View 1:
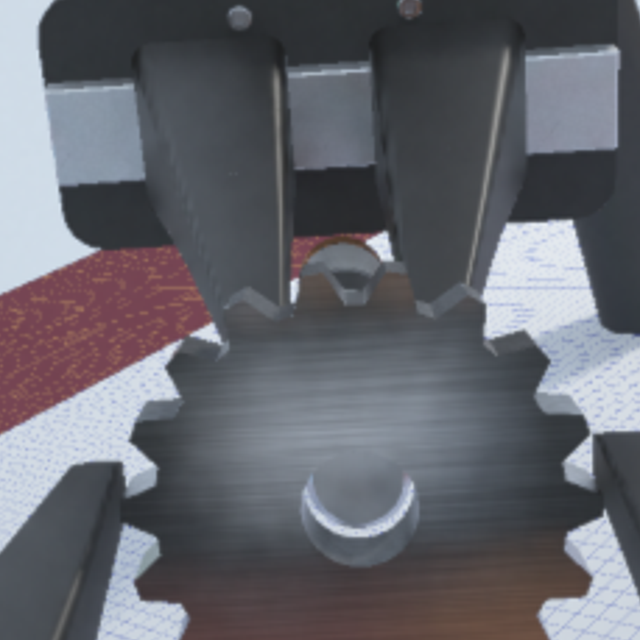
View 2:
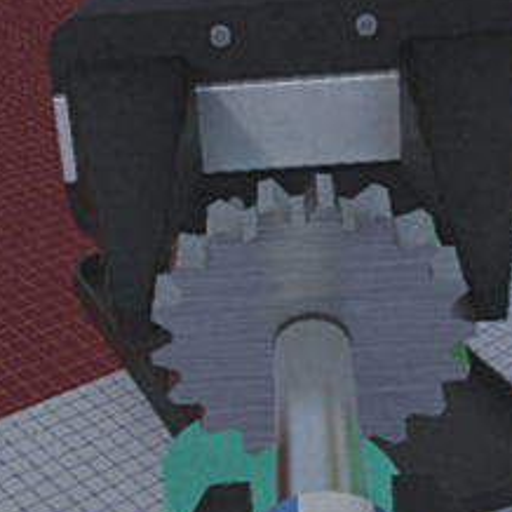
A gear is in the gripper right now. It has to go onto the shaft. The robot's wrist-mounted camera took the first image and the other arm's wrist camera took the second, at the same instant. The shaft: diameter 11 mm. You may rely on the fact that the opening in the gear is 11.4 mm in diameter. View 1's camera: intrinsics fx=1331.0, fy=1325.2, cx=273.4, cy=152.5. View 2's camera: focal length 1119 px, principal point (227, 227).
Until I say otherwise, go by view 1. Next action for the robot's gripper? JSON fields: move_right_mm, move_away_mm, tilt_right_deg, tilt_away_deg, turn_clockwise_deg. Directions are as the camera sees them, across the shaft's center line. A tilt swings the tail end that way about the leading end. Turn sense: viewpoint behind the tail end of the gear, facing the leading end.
{"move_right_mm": 0.1, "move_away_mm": -0.1, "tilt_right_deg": 0, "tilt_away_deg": 0, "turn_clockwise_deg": 0}
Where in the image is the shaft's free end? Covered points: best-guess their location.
(358, 479)
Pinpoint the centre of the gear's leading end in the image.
(358, 483)
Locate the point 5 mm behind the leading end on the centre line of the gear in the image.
(359, 498)
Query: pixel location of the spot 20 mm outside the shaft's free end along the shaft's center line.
(363, 548)
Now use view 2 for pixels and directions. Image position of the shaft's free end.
(312, 347)
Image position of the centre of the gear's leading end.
(312, 344)
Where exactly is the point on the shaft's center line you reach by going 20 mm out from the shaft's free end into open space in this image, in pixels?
(306, 268)
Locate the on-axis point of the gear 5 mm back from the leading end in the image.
(310, 322)
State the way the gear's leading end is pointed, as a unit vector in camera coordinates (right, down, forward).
[-0.03, 0.54, -0.84]
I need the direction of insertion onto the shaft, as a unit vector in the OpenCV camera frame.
[-0.02, 0.54, -0.84]
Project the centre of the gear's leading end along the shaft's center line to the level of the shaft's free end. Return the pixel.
(312, 347)
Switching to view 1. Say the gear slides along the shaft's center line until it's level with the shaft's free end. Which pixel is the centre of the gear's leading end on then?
(358, 480)
